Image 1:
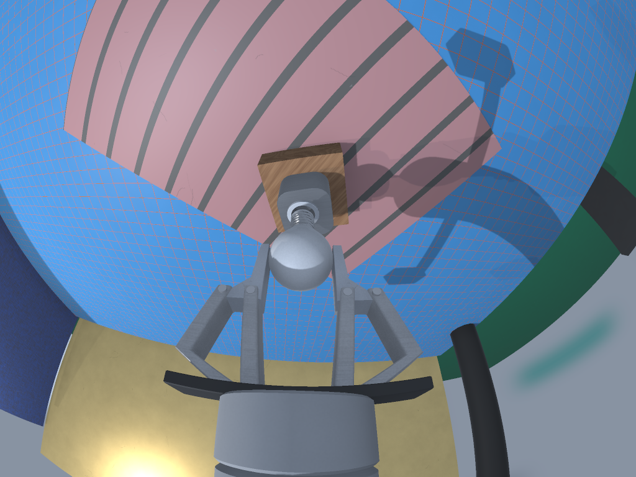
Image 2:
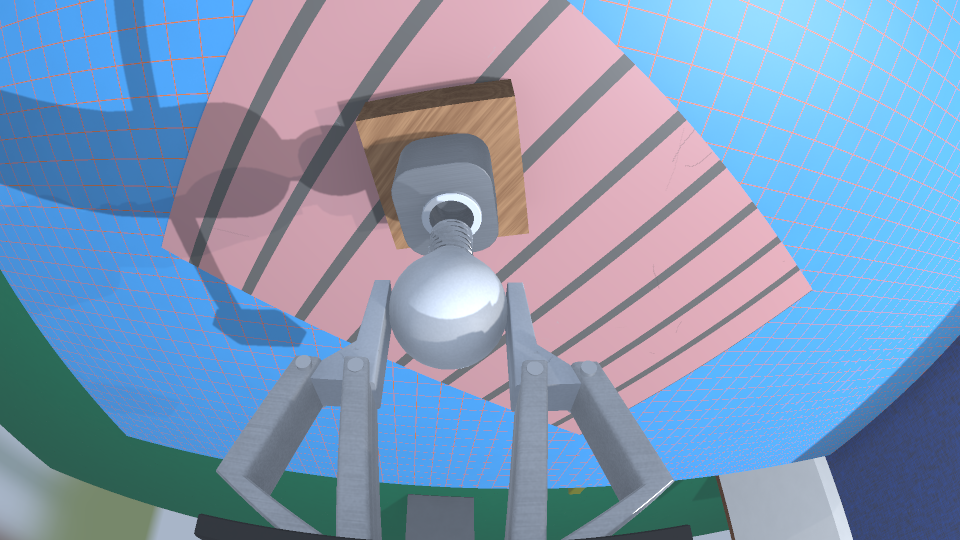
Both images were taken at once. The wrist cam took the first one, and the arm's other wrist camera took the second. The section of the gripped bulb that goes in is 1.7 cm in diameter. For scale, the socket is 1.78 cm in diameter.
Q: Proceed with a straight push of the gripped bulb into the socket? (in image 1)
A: No. Shift the gripped bulb 2.7 mm away from the camera. Then guide it straight in.
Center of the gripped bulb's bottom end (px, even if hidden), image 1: (302, 218)
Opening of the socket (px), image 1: (303, 215)
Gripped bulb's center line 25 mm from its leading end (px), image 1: (301, 242)
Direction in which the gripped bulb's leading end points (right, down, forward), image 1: [-0.02, -0.69, 0.73]
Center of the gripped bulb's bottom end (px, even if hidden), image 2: (451, 235)
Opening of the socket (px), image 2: (451, 219)
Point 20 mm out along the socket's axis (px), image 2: (449, 251)
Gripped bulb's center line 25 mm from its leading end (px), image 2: (449, 279)
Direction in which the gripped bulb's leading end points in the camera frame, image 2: [-0.02, -0.68, 0.73]
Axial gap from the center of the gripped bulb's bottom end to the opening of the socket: 6.9 mm
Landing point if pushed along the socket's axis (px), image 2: (452, 224)
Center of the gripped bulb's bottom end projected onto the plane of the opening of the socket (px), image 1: (302, 212)
